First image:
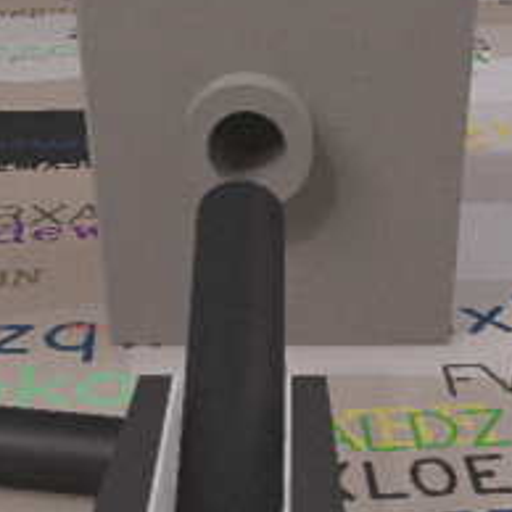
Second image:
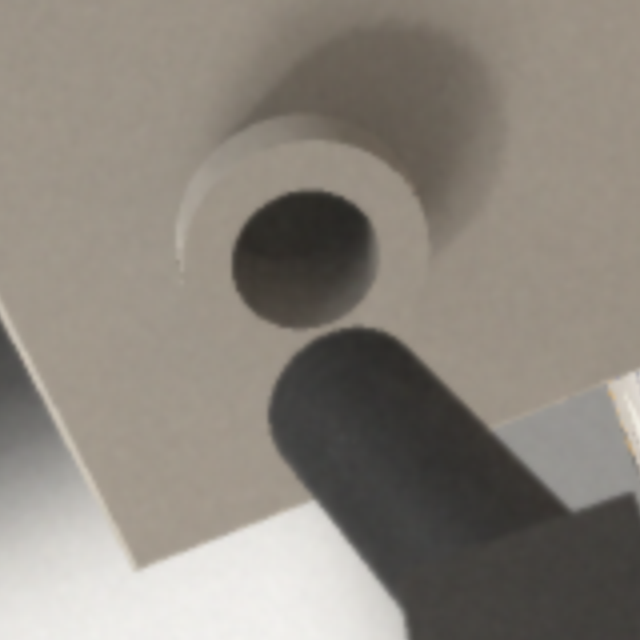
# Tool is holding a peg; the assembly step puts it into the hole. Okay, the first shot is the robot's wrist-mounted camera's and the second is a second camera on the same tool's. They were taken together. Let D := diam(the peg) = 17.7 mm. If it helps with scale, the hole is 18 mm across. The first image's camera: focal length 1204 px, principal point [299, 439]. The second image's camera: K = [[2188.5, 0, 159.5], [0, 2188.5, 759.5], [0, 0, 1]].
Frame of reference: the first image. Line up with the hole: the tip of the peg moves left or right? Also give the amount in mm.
0 mm
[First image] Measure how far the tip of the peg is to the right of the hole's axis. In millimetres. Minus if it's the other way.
0
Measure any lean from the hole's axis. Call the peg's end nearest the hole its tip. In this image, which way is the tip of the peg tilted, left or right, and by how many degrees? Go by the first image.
Left, 2 degrees
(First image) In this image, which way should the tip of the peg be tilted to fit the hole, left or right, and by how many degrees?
Right, 2 degrees
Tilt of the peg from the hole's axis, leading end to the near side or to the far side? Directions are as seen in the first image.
near side
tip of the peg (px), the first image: [240, 217]
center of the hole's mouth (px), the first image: [246, 149]
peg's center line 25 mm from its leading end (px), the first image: [237, 298]
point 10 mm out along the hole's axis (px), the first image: [245, 166]
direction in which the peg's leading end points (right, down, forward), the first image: [-0.01, -0.73, 0.68]
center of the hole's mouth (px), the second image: [305, 261]
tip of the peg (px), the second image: [347, 405]
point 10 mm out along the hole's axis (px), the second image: [316, 297]
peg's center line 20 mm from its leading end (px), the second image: [413, 480]
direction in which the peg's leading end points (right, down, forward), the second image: [-0.26, -0.51, 0.82]
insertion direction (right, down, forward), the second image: [-0.07, -0.60, 0.79]
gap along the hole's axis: 37 mm
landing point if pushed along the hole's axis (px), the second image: [305, 261]
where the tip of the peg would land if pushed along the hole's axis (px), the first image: [246, 149]
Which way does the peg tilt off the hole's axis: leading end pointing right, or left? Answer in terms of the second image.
left
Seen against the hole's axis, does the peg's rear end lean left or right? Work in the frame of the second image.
right
